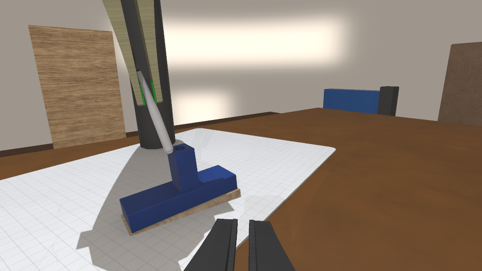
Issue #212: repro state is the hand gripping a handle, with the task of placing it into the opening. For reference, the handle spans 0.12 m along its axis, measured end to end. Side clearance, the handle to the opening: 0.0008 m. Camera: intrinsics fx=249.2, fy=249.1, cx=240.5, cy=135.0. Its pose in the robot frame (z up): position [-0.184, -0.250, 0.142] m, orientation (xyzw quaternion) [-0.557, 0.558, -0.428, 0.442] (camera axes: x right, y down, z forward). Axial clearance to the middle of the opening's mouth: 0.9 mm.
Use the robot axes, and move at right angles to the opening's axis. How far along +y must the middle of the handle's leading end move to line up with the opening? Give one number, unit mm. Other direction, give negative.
-6.3
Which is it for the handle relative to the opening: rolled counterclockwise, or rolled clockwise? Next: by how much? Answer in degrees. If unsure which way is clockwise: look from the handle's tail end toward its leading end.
Unclear from this view: probably between 35 degrees clockwise and 2 degrees clockwise. I'd look again from closer, or from another side.
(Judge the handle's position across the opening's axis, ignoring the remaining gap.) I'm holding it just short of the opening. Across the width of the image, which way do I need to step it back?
To the right.
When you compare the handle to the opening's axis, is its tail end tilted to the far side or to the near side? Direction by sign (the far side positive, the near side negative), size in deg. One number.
5
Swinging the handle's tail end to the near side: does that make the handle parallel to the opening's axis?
yes
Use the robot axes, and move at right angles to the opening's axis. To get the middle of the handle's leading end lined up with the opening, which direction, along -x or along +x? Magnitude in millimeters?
Hard to tell from this view: somewhere between 9.0 mm +x and 20.0 mm +x. A closer look or another angle would help.
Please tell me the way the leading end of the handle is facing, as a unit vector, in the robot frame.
[0.02, -0.26, -0.96]
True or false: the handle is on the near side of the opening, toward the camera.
True
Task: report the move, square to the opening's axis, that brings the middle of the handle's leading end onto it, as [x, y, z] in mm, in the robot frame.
[13.9, -6.3, 1.1]
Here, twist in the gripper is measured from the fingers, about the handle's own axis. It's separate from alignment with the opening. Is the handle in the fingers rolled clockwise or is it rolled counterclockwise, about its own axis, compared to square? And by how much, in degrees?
Unclear from this view: somewhere between 6 degrees clockwise and 28 degrees counterclockwise. I'd look again from closer, or from another side.
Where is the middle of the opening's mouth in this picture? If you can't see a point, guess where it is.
[179, 148]
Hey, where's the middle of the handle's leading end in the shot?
[170, 152]
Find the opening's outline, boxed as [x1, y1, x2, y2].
[174, 145, 185, 150]
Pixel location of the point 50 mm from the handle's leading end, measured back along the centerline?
[151, 103]
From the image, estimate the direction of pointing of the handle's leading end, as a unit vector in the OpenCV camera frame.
[0.28, 0.93, 0.25]
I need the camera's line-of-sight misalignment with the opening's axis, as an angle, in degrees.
72 degrees
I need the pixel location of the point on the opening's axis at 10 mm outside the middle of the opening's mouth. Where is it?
[178, 138]
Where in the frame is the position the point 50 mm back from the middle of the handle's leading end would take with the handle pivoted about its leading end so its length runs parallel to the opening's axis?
[161, 102]
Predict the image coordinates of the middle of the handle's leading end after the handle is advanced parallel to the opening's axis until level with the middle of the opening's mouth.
[170, 153]
